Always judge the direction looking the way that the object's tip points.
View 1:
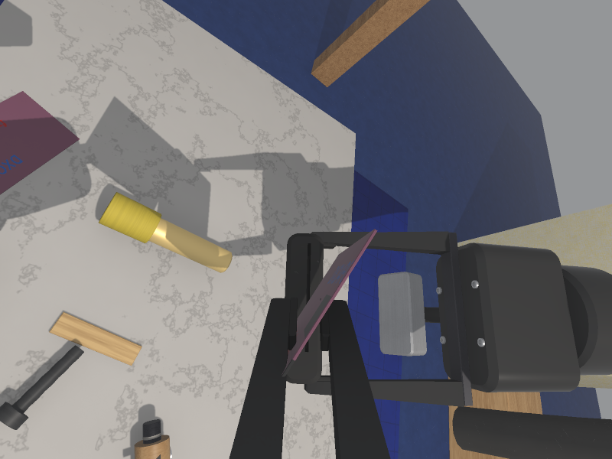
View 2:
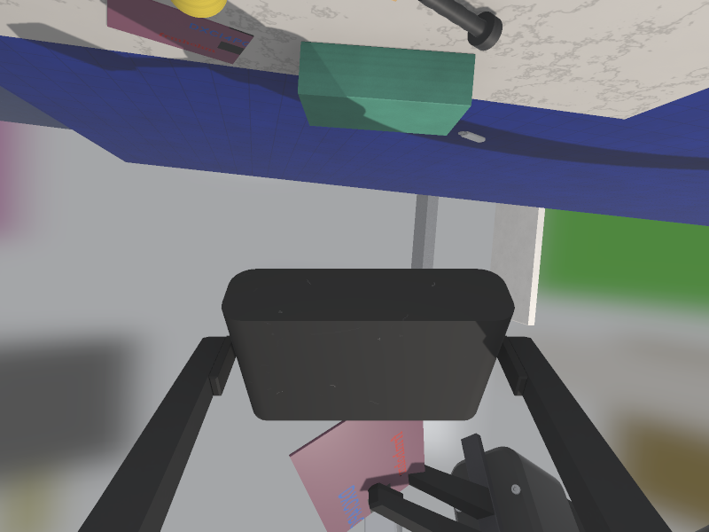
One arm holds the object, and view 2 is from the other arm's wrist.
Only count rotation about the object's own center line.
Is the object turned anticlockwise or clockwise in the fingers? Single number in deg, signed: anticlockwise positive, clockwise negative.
-32
